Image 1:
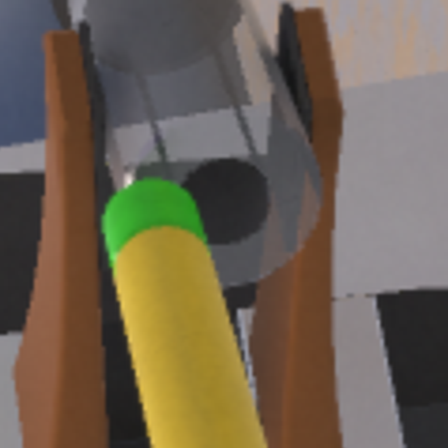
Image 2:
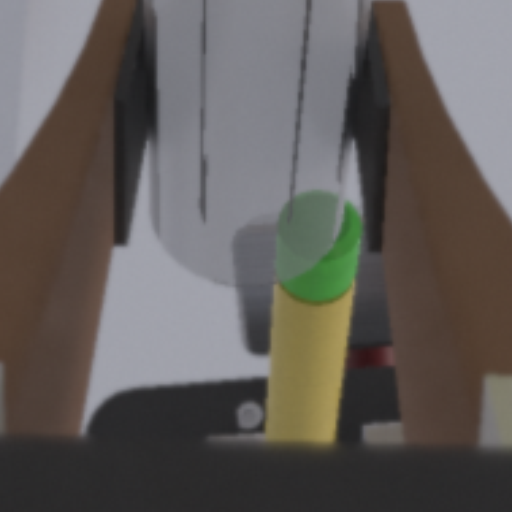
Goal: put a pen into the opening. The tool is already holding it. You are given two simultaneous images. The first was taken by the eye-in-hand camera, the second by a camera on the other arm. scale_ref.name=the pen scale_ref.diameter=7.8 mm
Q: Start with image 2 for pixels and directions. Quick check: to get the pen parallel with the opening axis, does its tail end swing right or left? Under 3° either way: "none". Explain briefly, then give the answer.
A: Leading end at (320, 219)
30 mm back along its center line: (305, 373)
If it were straight, that would be at (301, 380)
The difference has a component of 3.2 px right
At about 9.46 px/mm, that's 3.2 / 9.46 = 0.3 mm
Its tail end leans asin(0.3 / 30) = 1° that way, so its leading end points left
Final answer: none
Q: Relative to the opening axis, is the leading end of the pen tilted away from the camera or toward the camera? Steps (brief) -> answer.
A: Leading end at (320, 219)
30 mm back along its center line: (305, 373)
If it were straight, that would be at (301, 380)
The difference has a component of 7.4 px away from the camera
At about 8.5 px/mm, that's 7.4 / 8.5 = 0.9 mm
Its tail end leans asin(0.9 / 30) = 2° that way, so its leading end points toward the camera
Final answer: toward
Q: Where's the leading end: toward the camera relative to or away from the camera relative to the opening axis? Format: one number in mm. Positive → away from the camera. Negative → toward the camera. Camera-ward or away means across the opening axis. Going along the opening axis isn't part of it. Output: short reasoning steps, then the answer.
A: Leading end at (320, 219), opening at (246, 206)
Gap along the axis ≈ 5.4 mm
Pushed straight in, it lands at (324, 185)
Its miss has a component of 27.2 px away from the camera
Scale that way ≈ 9.3 px/mm
Offset = 27.2 / 9.3 = 2.9 mm
Final answer: 2.9
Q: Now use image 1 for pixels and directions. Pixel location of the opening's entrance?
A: (223, 202)
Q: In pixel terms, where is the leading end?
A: (149, 216)
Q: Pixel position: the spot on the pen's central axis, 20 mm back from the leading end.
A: (182, 344)
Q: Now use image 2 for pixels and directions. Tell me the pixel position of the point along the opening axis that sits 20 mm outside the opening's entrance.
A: (240, 323)
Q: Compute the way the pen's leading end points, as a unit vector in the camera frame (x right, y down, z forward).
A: [0.03, -0.65, -0.76]
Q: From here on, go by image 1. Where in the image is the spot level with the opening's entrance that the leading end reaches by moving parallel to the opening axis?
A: (140, 184)
